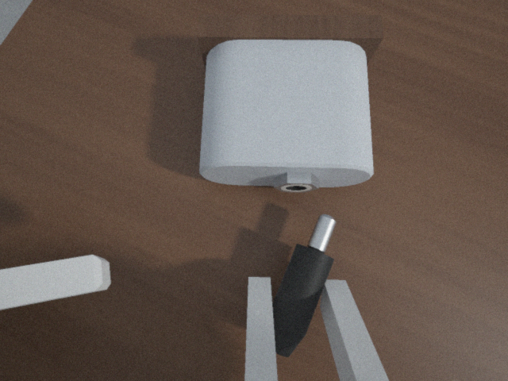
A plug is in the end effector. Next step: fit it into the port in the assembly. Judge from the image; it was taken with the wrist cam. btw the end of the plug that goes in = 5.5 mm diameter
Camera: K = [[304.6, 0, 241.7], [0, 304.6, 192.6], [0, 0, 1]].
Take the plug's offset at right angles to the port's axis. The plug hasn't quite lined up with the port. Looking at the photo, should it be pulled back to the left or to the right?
It should be pulled back to the left.
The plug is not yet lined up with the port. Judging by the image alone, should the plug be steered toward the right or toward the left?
Toward the left
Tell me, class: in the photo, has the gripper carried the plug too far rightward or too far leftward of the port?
It has carried it too far rightward.
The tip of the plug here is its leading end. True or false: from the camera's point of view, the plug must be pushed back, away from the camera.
False
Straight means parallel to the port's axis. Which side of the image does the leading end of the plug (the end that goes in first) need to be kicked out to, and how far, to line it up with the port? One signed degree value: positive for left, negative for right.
22°
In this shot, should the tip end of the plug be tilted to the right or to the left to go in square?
It should be tilted to the left.
